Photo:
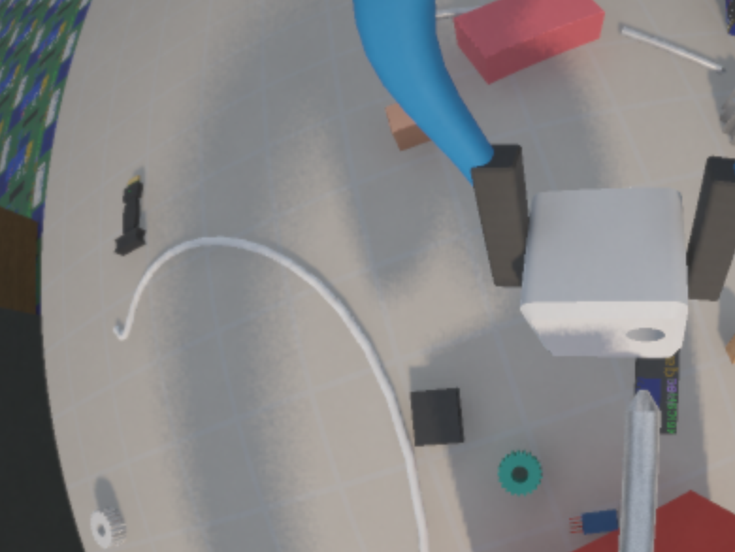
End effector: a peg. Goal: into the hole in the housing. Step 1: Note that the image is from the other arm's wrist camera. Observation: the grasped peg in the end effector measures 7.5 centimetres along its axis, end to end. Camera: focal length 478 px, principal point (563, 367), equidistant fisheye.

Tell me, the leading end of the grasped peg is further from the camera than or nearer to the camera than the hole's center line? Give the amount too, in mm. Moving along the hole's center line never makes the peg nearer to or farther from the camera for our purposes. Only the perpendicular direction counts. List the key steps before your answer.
Tip at (643, 390), hole at (645, 335)
Gap along the axis ≈ 8.1 mm
Pushed straight in, it lands at (643, 350)
Its miss has a component of 15.5 px further from the camera
Scale that way ≈ 1.73 px/mm
Offset = 15.5 / 1.73 = 9.0 mm
=> 9.0 mm further

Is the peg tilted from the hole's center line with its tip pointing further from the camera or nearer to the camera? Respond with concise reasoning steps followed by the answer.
If it were straight, the peg would be seen about 76° from end-on
It's seen about 87° from end-on
Its tail end leans 87 - 76 = 11° further from the camera, so its tip points nearer to the camera
=> nearer

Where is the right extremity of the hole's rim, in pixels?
(665, 335)

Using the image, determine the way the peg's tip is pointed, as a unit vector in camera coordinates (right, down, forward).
[0.04, -1.00, 0.09]

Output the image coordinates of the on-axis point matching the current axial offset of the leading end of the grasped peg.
(645, 378)
